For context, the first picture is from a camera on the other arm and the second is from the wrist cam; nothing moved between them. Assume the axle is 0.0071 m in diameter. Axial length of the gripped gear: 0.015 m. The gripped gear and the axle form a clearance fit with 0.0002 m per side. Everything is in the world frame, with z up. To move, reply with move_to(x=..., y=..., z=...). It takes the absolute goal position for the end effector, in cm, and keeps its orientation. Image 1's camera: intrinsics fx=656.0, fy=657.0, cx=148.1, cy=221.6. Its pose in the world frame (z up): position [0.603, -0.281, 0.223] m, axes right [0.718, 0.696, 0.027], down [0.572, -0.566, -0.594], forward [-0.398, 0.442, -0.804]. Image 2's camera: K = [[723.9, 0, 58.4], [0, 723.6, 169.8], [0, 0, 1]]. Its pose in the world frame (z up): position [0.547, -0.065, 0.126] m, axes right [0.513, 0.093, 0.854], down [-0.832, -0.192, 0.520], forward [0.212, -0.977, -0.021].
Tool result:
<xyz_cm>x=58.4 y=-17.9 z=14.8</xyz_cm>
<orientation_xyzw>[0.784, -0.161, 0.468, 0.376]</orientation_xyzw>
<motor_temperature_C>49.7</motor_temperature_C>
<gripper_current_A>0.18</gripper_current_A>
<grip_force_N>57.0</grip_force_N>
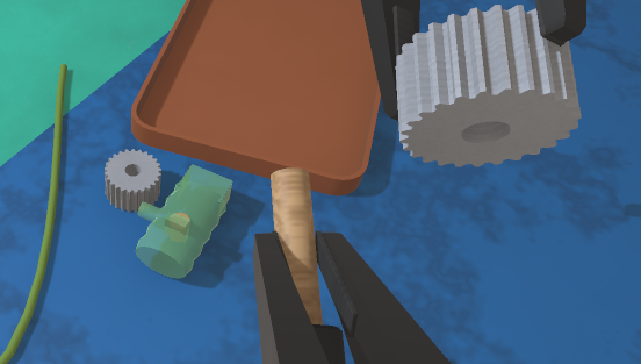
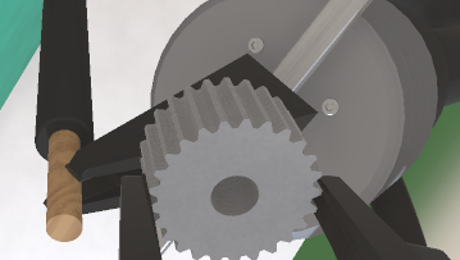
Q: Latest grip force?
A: 57.0 N
